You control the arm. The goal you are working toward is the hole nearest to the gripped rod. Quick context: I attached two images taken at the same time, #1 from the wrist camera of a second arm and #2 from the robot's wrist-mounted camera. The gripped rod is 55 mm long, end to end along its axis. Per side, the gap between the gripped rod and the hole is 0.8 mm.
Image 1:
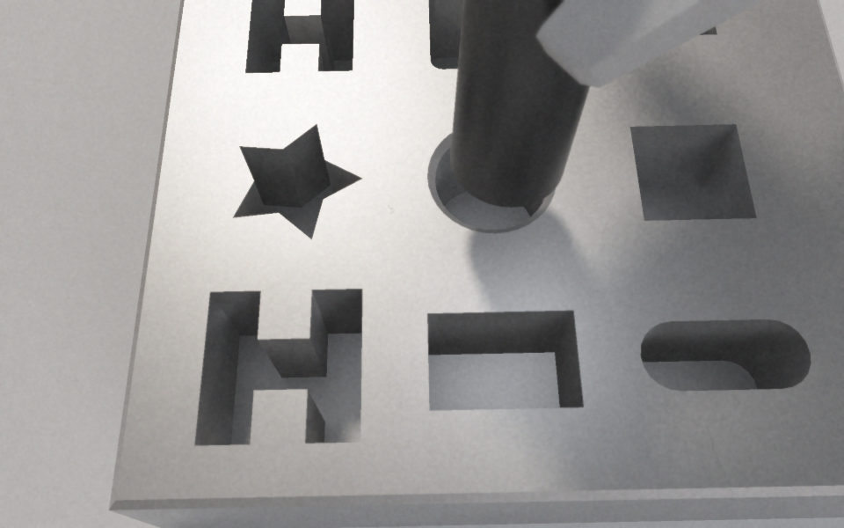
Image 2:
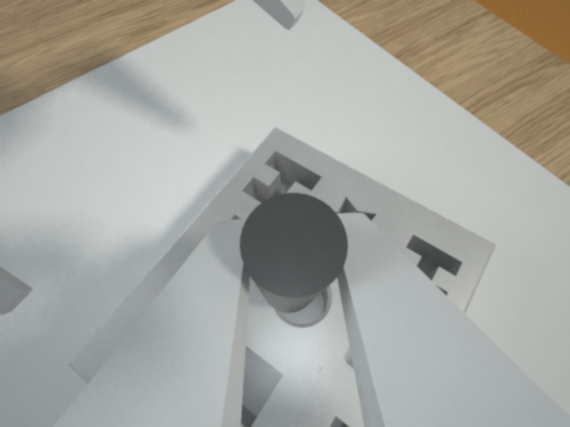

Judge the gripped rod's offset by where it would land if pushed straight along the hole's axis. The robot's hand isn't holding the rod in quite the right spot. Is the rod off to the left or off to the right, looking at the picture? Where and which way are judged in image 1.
It's off to the right.
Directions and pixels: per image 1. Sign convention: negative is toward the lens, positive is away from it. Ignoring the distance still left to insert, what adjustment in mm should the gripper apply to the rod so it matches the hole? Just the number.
4.0
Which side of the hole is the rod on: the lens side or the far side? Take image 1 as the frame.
the lens side
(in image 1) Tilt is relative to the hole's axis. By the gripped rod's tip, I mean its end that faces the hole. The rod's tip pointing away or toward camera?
toward
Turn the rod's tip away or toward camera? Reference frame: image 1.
away
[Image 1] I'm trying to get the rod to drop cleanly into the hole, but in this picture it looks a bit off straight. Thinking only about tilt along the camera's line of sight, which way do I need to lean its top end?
Toward the camera
